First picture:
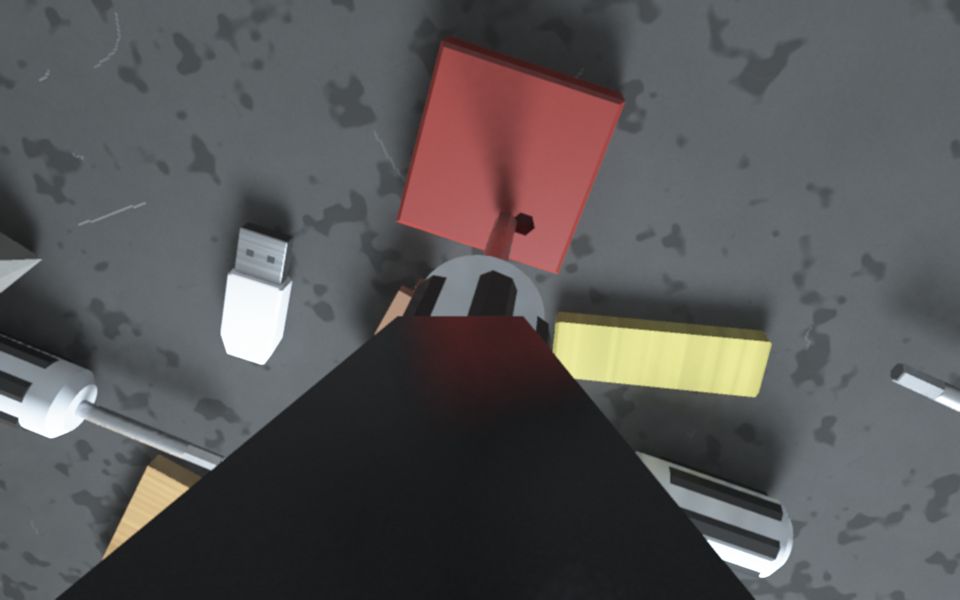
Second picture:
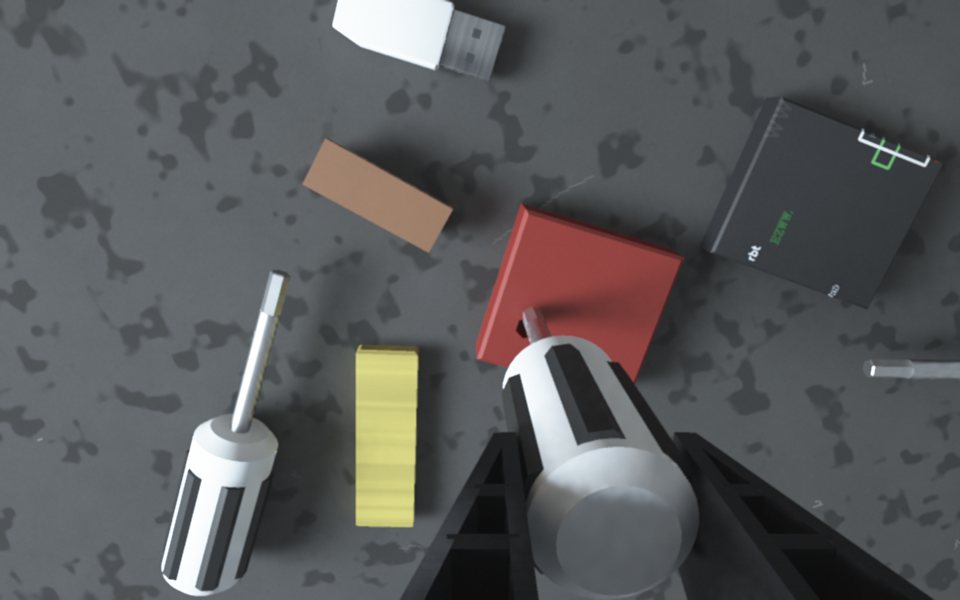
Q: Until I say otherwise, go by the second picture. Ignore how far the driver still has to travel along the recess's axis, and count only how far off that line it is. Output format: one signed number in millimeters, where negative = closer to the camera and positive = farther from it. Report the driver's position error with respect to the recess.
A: -3.0
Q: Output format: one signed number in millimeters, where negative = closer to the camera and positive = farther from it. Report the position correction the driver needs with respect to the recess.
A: 3.0
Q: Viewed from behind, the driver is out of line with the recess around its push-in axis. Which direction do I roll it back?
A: Clockwise
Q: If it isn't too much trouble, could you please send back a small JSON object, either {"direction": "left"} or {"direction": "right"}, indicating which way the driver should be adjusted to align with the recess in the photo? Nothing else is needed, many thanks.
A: {"direction": "left"}
